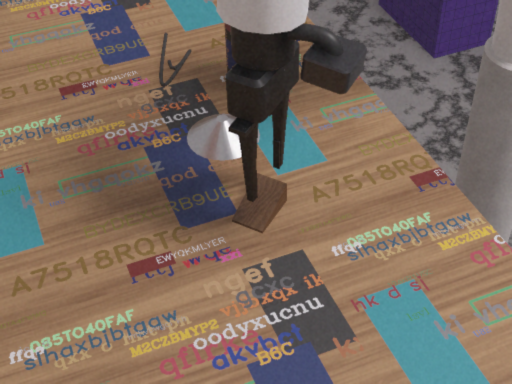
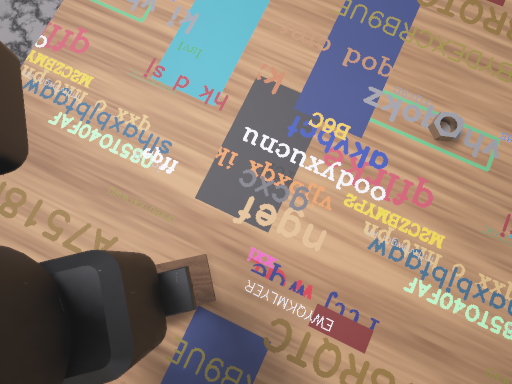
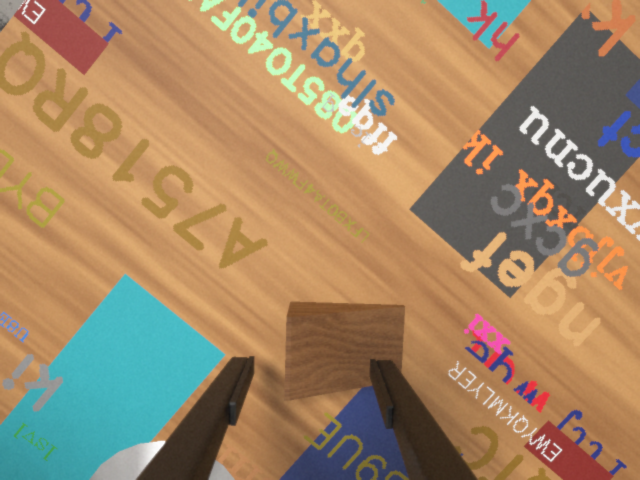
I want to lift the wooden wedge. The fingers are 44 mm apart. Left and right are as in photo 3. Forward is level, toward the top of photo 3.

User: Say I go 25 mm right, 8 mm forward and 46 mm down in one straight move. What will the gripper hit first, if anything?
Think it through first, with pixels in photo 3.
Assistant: Path of the gripper's tip: [312, 365] to [362, 311]
Height above the table: 26 mm to -20 mm
After 23 mm, a finger hits the wooden wedge at [389, 332].
Answer: The wooden wedge
